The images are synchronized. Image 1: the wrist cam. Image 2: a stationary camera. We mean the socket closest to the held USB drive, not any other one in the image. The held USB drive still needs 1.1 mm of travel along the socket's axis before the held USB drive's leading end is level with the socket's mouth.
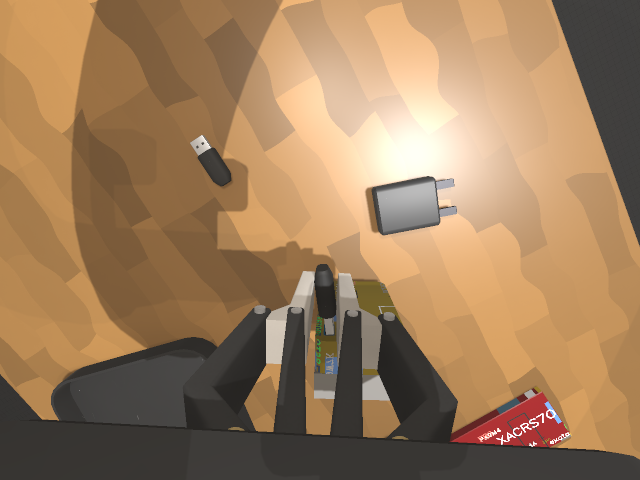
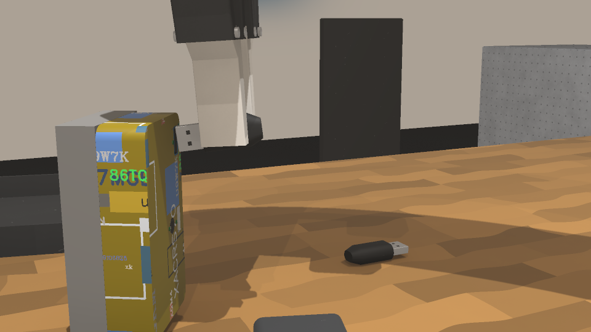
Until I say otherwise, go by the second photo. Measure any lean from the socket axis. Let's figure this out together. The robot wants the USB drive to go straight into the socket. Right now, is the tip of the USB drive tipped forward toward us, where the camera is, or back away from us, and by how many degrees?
Forward toward us, 6 degrees.

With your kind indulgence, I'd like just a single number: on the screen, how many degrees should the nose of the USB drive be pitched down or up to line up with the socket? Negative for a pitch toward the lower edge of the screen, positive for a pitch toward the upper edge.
+8°

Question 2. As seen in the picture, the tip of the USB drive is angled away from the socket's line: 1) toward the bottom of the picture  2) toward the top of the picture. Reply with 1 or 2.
1

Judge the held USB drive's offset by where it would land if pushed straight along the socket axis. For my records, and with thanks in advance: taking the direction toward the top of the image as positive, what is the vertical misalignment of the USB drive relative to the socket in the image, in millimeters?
+1 mm
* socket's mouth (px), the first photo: x=329, y=329
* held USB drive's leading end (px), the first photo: x=330, y=328
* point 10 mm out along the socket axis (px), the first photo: x=329, y=313
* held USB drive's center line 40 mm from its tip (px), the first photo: x=322, y=267
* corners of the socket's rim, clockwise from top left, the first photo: x=325, y=324, x=333, y=324, x=333, y=334, x=324, y=334
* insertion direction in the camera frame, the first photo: [-0.02, 0.97, 0.23]
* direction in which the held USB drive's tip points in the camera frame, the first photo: [0.11, 0.93, 0.34]
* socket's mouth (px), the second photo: x=175, y=140
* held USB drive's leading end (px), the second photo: x=177, y=138
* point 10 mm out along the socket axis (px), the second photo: x=196, y=140
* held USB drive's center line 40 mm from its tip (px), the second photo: x=261, y=128
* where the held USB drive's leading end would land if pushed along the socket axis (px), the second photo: x=175, y=138
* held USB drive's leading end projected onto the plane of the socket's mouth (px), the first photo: x=330, y=330
